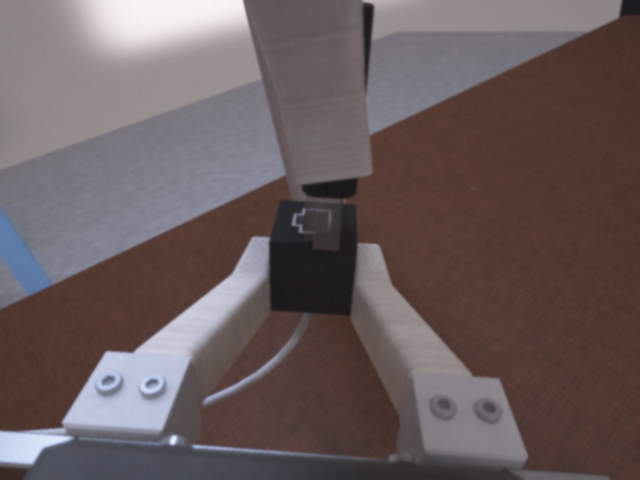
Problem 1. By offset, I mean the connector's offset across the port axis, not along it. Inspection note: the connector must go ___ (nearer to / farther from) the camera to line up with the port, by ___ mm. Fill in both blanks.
Farther from, 8.9 mm

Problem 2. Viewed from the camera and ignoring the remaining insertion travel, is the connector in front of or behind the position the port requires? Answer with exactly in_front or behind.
in_front

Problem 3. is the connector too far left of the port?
no

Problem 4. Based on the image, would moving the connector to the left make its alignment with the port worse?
No

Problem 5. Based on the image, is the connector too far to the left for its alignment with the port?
No
